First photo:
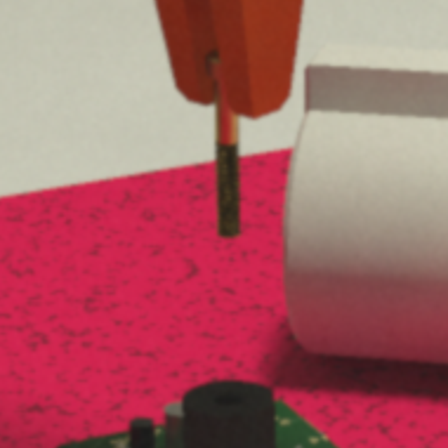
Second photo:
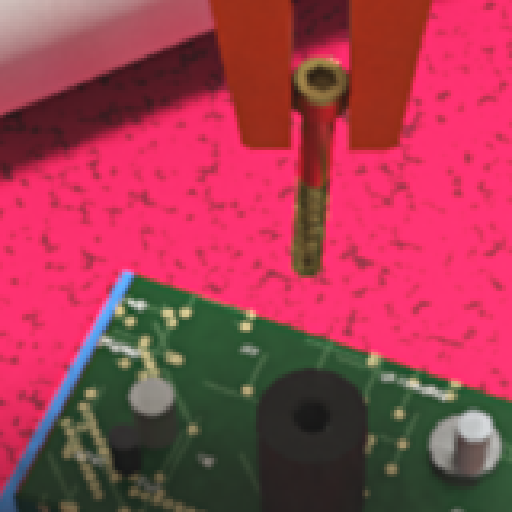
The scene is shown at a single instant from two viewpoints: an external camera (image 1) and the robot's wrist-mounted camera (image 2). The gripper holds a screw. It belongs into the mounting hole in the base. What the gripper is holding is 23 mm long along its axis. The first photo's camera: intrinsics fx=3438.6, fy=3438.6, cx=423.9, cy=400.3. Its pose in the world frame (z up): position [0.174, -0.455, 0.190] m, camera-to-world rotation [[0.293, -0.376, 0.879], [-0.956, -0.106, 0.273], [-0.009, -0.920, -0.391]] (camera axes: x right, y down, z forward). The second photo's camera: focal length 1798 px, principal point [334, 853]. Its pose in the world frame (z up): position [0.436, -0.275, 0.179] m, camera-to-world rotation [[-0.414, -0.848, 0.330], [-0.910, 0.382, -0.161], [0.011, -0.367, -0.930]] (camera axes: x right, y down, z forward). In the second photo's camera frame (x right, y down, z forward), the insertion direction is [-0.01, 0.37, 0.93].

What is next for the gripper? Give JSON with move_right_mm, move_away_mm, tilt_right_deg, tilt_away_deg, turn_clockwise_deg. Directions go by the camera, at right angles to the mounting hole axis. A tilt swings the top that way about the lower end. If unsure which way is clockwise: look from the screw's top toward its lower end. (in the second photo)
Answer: {"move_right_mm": 0.5, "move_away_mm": -1.5, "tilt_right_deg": -3, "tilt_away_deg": 2, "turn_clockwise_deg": 0}
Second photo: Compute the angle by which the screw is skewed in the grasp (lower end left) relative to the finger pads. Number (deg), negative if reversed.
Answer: 3
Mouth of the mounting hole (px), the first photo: [228, 397]
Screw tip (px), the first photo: [229, 234]
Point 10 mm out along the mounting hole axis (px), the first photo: [225, 320]
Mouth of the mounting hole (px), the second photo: [312, 415]
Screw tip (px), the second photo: [306, 265]
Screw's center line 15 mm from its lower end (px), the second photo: [315, 149]
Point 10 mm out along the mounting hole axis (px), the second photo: [312, 352]
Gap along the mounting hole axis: 20.5 mm
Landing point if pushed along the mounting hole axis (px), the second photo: [307, 402]
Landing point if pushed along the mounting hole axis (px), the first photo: [234, 392]
